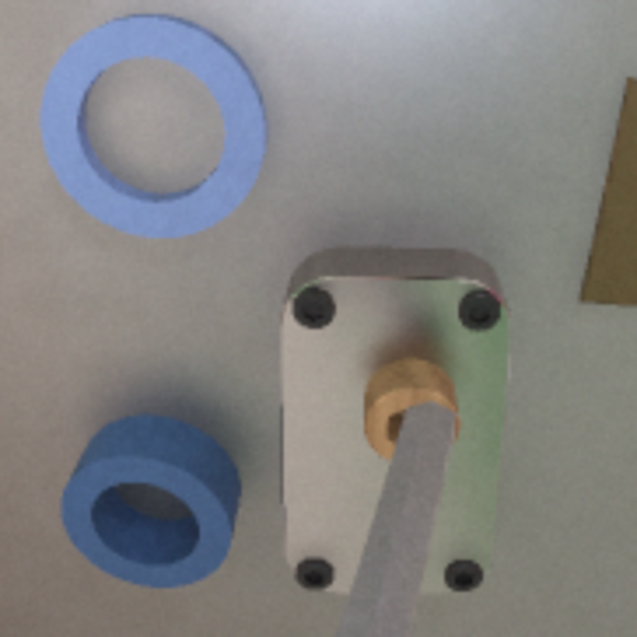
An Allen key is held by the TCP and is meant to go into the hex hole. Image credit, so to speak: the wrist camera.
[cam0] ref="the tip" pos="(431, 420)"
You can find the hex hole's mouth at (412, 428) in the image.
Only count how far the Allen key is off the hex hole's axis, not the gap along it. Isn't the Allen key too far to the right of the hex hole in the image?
Yes
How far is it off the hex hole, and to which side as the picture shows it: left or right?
3.0 mm to the right
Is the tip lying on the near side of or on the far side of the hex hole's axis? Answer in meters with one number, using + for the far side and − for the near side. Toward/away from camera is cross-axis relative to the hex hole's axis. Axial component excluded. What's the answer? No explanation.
-0.0046
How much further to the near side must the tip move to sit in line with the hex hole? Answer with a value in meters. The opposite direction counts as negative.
-0.0046
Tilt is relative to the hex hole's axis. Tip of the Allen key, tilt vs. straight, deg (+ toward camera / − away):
4°
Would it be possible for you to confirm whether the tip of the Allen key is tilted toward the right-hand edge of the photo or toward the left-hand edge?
It is tilted toward the right-hand edge.
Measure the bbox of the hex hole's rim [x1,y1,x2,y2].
[387, 406, 437, 449]
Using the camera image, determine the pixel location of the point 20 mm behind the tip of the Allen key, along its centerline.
(410, 502)
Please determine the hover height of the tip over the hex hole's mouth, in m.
0.0055
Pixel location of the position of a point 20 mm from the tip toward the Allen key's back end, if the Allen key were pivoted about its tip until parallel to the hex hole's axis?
(438, 493)
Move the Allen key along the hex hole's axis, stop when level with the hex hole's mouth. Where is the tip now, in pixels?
(429, 402)
